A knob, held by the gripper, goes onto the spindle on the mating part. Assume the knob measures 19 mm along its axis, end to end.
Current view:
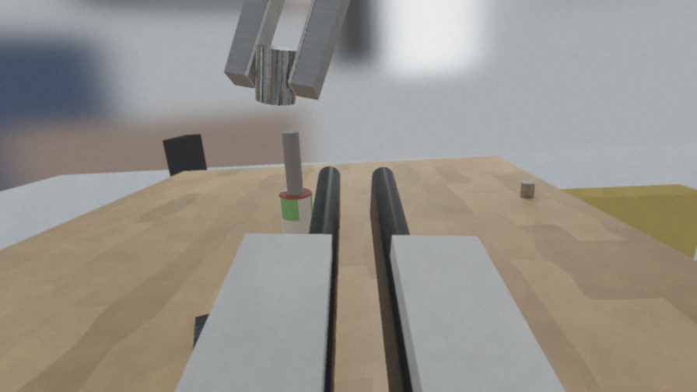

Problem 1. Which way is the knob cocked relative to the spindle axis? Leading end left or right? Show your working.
Leading end at (275, 100)
10 mm back along its center line: (276, 73)
If it were straight, that would be at (272, 73)
The difference has a component of 3.7 px right
At about 2.76 px/mm, that's 3.7 / 2.76 = 1.3 mm
Its tail end leans asin(1.3 / 10) = 7° that way, so its leading end points left
So: Left
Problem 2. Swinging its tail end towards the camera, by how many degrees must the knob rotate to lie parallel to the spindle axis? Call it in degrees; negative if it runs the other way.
-7
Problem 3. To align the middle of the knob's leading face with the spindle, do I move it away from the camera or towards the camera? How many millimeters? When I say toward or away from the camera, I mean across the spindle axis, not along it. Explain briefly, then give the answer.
Leading end at (275, 100), spindle at (290, 131)
Gap along the axis ≈ 12.1 mm
Pushed straight on, it lands at (278, 132)
Its miss has a component of 0.1 px towards the camera
Scale that way ≈ 0.45 px/mm
Offset = 0.1 / 0.45 = 0.2 mm
So: Away, 0.2 mm
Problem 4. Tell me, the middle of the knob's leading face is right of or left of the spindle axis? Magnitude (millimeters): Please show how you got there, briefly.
Leading end at (275, 100), spindle at (290, 131)
Gap along the axis ≈ 12.1 mm
Pushed straight on, it lands at (278, 132)
Its miss has a component of 11.4 px left
Scale that way ≈ 2.58 px/mm
Offset = 11.4 / 2.58 = 4.4 mm
So: Left, 4.4 mm
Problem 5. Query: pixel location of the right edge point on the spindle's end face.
(298, 131)
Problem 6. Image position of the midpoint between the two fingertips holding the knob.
(271, 86)
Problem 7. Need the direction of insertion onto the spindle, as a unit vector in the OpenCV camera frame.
[0.03, 0.93, 0.36]
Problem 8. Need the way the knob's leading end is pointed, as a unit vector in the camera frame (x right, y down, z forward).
[-0.13, 0.89, 0.44]
